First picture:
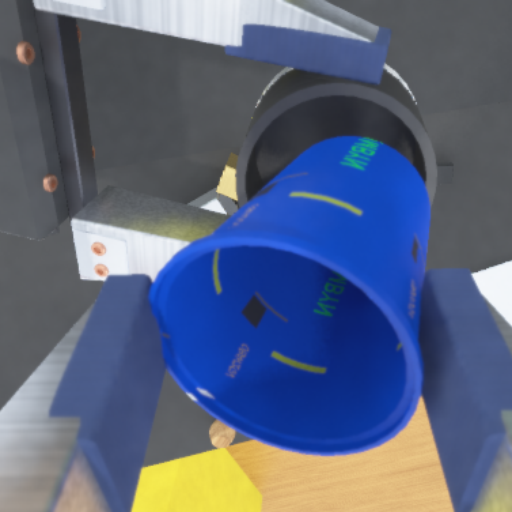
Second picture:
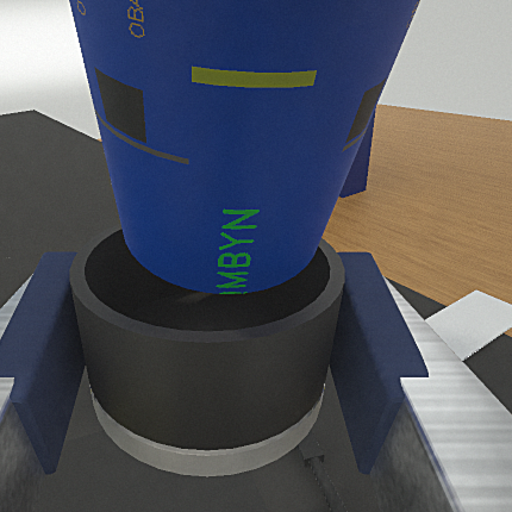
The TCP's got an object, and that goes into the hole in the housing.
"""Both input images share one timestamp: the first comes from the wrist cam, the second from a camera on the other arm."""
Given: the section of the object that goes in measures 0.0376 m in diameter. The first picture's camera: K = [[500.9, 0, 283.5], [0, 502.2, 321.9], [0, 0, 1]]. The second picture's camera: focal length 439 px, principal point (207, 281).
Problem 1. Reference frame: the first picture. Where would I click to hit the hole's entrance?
(334, 189)
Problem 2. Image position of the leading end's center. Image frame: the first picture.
(352, 212)
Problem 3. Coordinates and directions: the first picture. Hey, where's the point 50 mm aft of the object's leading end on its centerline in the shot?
(284, 343)
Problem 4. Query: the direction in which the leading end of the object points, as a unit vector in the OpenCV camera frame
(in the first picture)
[0.34, -0.62, 0.71]
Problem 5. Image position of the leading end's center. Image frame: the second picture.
(221, 221)
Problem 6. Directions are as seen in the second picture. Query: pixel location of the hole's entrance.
(207, 257)
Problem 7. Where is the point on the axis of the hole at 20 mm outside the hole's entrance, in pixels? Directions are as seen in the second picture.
(207, 151)
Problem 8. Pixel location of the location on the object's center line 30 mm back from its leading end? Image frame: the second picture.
(234, 57)
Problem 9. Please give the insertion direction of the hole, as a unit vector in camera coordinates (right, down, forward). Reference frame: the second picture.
[0.00, 0.85, 0.52]
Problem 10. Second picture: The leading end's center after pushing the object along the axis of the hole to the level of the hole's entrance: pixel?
(220, 245)
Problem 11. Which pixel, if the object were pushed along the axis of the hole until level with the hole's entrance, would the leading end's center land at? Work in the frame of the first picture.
(351, 202)
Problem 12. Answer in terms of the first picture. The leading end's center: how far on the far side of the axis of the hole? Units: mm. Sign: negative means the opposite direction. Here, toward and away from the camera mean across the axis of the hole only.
3.8
